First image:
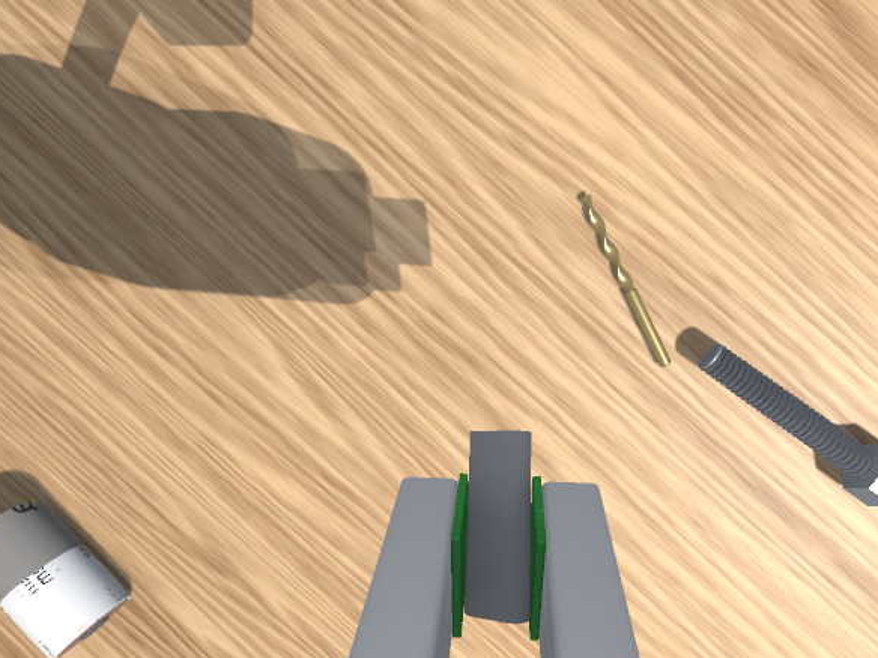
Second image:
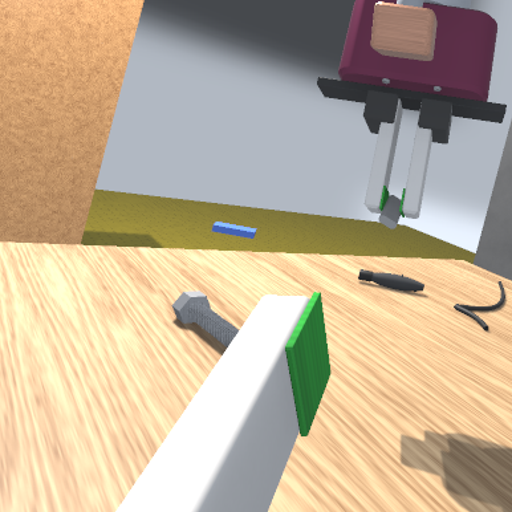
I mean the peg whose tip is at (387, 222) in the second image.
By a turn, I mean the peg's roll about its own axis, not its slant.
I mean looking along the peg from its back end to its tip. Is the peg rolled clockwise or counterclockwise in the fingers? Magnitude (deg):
counterclockwise, 28°
